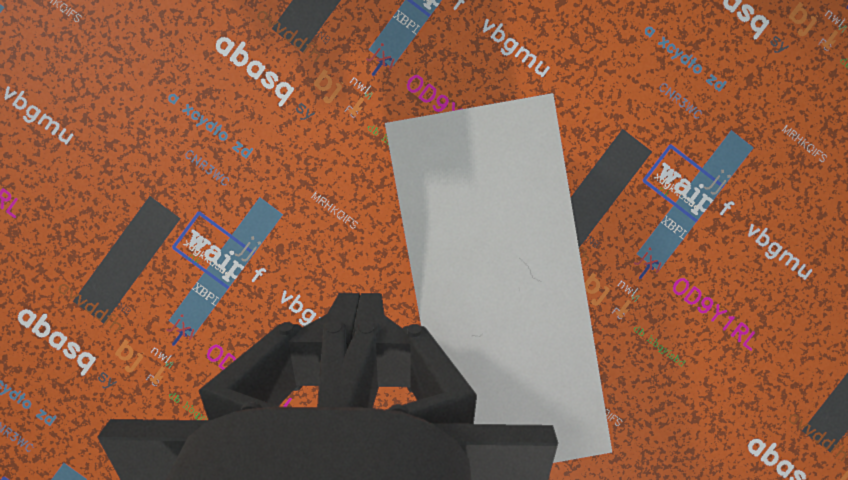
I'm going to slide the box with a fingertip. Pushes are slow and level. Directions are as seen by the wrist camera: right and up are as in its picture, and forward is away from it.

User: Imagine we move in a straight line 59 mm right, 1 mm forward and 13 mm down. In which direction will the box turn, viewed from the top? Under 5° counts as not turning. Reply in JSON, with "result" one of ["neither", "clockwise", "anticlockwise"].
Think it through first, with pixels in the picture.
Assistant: The push goes from (361, 313) to (519, 348).
In the picture, it goes mostly right.
The center of mass is at (487, 280). Projected to the push's height, it's at (497, 287).
The push's line passes below the center of mass.
Pushing right, below the center of mass, turns it counterclockwise.
Answer: {"result": "anticlockwise"}

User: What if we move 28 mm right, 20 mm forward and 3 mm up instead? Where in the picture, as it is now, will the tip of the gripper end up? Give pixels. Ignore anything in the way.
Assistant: (434, 299)

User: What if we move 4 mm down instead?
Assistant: (361, 325)

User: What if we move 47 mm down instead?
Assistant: (361, 440)

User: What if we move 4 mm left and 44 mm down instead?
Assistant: (350, 431)
